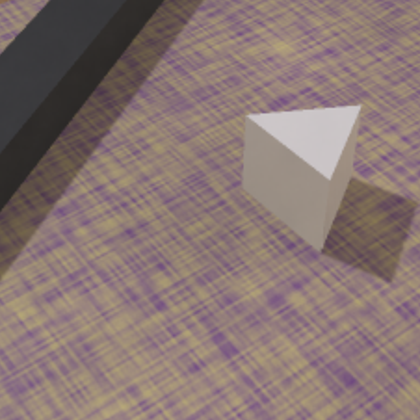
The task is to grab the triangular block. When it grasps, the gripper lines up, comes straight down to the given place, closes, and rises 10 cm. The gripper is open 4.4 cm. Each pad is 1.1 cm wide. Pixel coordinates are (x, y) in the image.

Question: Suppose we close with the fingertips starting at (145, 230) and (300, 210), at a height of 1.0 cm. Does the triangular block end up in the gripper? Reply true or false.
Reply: false
